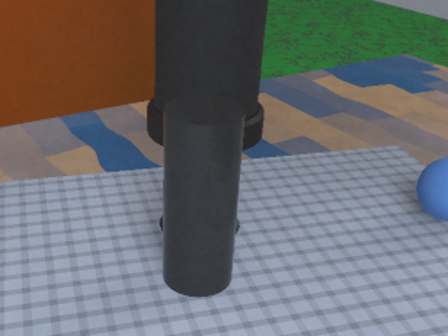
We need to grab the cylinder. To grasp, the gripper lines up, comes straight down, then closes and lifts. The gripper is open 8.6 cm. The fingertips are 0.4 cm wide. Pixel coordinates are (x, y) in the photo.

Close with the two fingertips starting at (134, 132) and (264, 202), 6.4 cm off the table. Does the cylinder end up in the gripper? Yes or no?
Yes
